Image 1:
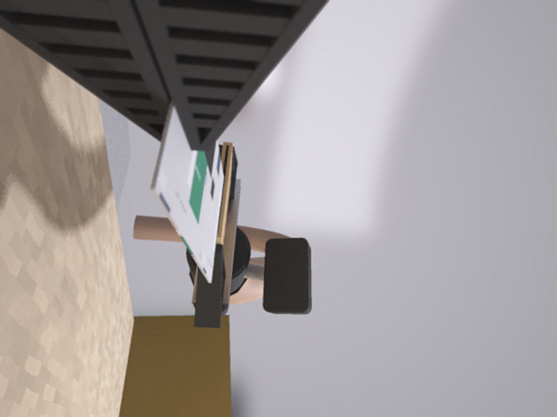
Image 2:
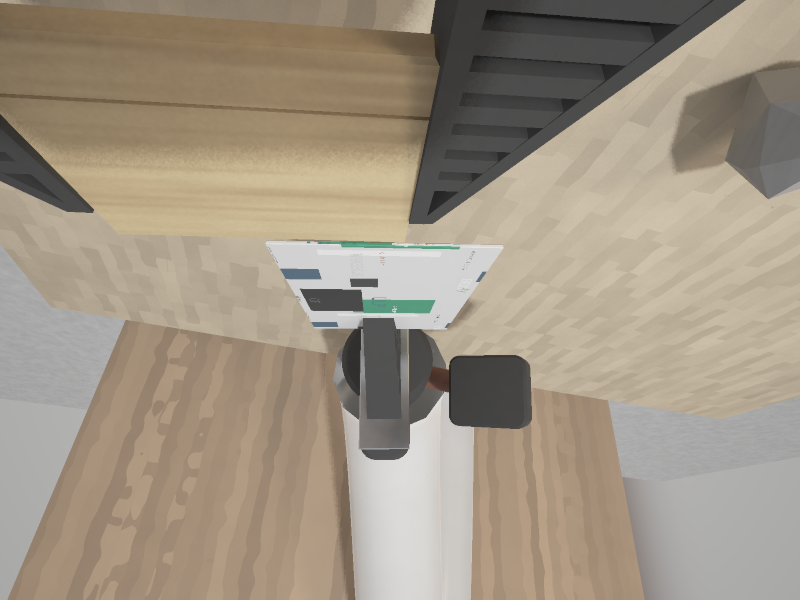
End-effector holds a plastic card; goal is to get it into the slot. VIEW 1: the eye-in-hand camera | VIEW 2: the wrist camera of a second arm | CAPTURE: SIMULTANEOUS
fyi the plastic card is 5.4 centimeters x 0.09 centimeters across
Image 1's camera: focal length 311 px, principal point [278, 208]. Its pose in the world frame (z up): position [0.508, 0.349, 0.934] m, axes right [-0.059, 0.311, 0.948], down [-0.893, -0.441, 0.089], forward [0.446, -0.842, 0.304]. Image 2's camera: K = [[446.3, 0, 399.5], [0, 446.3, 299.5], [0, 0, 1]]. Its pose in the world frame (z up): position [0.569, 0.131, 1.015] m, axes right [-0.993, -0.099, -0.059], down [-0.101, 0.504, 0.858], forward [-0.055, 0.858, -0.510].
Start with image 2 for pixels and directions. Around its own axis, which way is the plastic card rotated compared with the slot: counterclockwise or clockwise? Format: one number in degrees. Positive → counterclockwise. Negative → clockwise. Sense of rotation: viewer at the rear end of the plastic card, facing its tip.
0
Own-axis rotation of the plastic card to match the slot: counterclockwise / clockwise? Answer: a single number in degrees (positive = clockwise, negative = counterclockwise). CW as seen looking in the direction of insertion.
0
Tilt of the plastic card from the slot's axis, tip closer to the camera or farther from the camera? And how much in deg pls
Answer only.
5 deg closer
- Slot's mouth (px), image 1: [222, 185]
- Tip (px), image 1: [217, 226]
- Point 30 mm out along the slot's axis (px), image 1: [222, 151]
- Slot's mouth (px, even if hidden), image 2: [266, 227]
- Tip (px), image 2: [386, 244]
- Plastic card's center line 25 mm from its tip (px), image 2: [383, 279]
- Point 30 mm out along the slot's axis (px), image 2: [287, 283]
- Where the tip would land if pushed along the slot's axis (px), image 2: [387, 232]
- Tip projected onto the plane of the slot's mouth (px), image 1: [217, 230]
